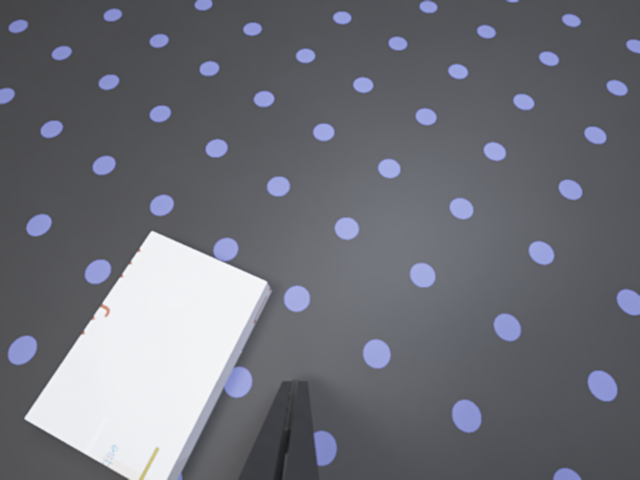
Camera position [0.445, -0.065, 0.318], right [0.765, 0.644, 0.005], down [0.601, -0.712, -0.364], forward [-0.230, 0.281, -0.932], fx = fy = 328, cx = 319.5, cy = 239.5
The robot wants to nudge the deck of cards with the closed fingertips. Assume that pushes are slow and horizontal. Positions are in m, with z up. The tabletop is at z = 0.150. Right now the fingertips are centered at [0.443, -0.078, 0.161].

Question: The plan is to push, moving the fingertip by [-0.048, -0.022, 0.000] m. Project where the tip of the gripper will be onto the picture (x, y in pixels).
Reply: [184, 354]

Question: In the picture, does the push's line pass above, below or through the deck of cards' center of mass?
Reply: Through it

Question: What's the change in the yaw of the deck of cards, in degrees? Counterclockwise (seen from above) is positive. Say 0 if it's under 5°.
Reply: 0

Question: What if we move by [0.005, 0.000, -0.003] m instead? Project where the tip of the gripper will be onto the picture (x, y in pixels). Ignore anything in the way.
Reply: [303, 396]

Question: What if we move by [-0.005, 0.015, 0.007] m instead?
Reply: [308, 353]
